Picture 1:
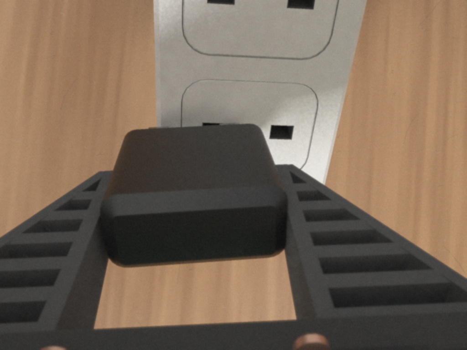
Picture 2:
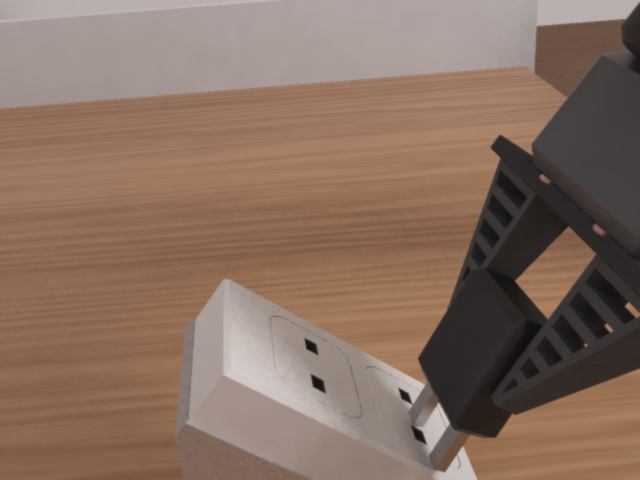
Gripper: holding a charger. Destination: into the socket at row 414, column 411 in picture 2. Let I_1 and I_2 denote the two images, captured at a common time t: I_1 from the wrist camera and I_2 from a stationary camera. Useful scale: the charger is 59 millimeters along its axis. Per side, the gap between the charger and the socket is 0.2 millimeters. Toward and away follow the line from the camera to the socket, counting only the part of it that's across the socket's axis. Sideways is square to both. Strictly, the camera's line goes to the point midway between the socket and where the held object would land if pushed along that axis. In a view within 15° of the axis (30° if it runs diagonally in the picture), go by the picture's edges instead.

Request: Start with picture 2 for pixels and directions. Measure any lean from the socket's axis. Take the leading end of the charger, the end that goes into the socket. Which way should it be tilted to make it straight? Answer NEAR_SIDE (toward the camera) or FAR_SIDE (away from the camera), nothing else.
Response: NEAR_SIDE
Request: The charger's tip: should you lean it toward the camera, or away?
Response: toward
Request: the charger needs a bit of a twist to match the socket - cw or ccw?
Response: cw
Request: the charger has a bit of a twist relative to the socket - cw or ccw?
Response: ccw
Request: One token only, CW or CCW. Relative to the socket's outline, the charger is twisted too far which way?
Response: CCW
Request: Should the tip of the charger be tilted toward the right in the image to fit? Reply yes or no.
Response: no
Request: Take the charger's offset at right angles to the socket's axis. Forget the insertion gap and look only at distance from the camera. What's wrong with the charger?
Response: Too close to the camera.
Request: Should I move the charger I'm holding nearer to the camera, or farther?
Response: I should move it farther.
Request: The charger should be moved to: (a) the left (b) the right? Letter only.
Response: a
